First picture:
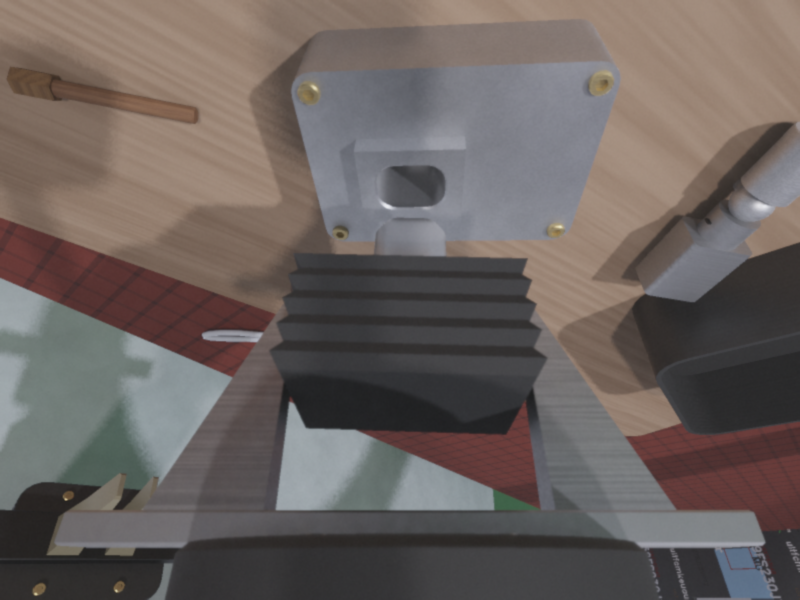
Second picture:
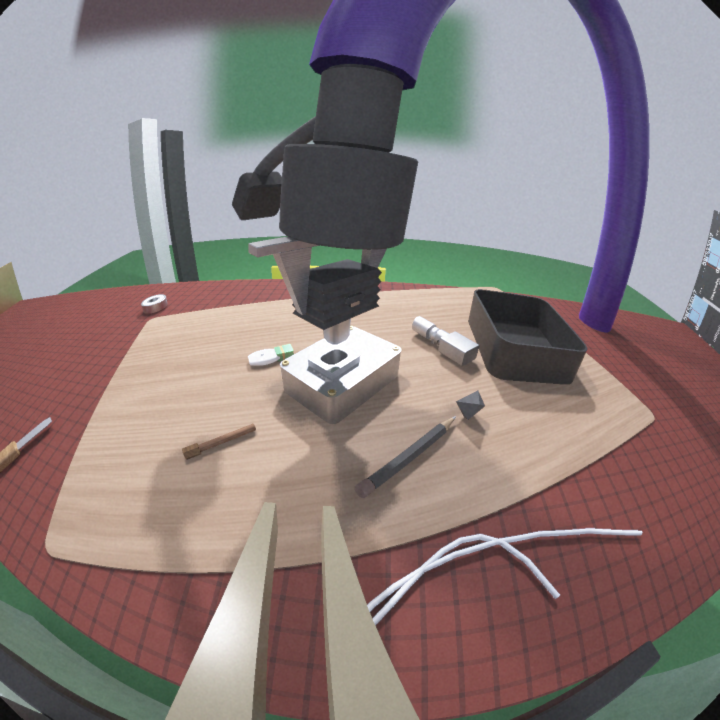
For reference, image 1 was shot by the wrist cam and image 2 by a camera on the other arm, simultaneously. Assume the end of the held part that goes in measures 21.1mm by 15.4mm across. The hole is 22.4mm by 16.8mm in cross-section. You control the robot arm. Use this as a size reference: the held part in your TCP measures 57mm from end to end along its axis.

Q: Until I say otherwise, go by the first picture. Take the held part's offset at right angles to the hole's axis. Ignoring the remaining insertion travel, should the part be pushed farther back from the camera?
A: No.

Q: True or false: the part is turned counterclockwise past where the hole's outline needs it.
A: False
